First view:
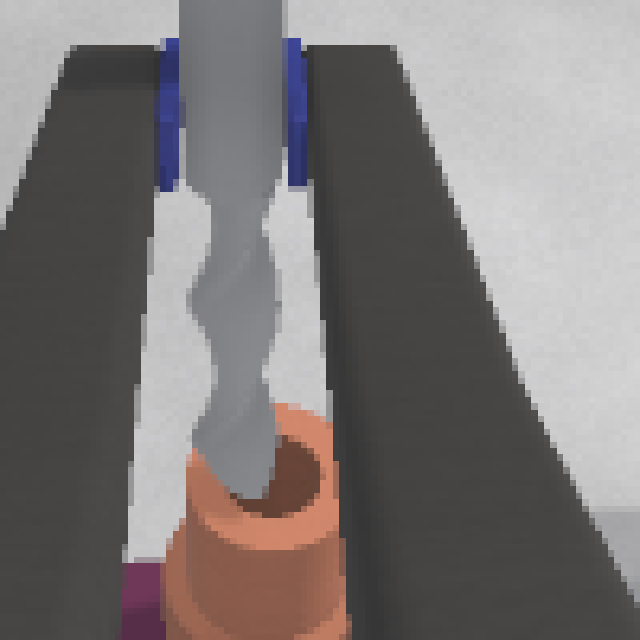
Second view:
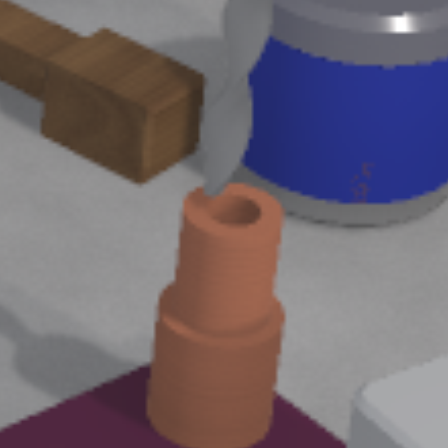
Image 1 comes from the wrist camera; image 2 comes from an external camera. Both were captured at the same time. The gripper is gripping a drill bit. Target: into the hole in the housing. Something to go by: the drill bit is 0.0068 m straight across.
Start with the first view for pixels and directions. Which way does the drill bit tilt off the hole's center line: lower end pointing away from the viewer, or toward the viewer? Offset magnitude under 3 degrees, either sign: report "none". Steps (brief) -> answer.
If it were straight, the drill bit would be seen about 30° from end-on
It's seen about 35° from end-on
Its top leans 35 - 30 = 5° away from the viewer, so its lower end points toward the viewer
Answer: toward
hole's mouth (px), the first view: [272, 475]
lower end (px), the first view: [233, 471]
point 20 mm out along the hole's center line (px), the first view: [279, 342]
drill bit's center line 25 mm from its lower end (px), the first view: [233, 271]
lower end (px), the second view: [215, 185]
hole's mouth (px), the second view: [233, 210]
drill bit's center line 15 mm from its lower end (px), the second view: [233, 91]
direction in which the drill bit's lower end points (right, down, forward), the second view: [-0.08, 0.88, 0.47]
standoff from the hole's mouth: 2.5 mm
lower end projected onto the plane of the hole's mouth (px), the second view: [213, 200]
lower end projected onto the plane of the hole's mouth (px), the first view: [233, 486]
